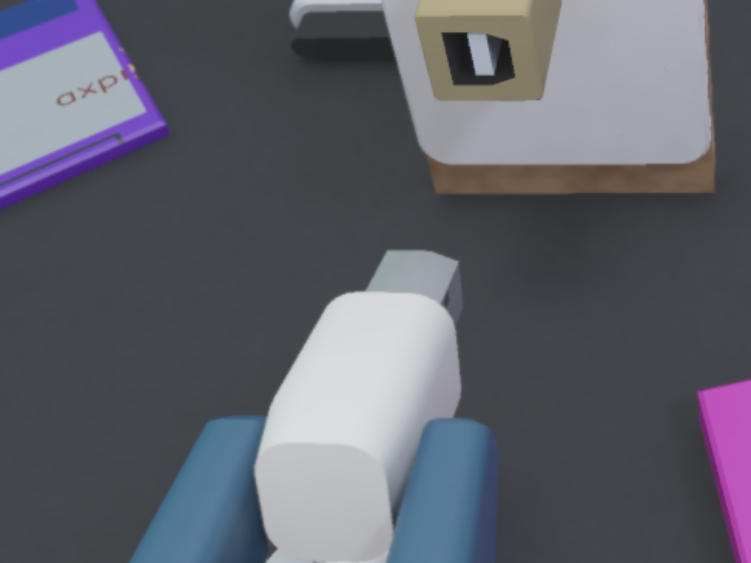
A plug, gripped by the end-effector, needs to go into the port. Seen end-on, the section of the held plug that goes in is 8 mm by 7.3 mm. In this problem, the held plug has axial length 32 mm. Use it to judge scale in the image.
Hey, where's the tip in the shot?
[426, 282]
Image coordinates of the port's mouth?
[479, 59]
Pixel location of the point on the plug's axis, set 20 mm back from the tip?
[368, 409]
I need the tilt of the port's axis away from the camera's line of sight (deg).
43
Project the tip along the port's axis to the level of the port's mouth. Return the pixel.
[477, 89]
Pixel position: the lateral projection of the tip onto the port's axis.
[428, 252]
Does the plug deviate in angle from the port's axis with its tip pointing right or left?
Right
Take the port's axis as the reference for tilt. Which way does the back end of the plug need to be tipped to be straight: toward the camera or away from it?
The back end needs to be tipped away from the camera.
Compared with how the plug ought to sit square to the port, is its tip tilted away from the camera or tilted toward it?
Away from the camera
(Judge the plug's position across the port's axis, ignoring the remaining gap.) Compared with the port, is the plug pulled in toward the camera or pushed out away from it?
Pushed out
